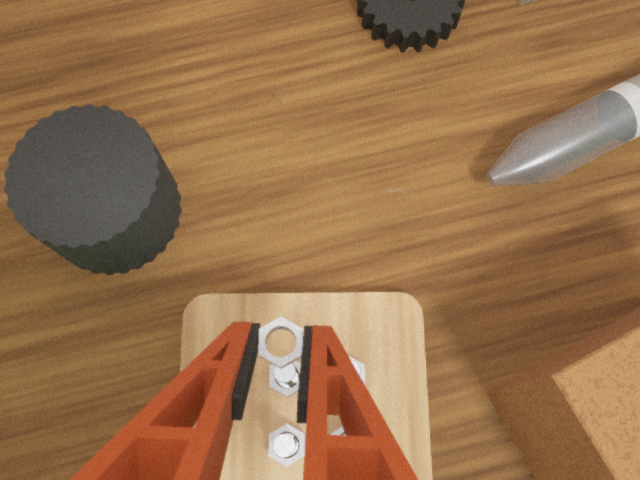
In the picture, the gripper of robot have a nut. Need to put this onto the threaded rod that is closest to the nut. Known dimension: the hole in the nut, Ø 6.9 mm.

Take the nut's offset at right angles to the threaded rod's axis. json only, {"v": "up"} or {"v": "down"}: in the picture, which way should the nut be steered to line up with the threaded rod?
{"v": "down"}
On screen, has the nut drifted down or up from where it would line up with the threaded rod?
Up
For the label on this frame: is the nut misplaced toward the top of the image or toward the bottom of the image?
Top
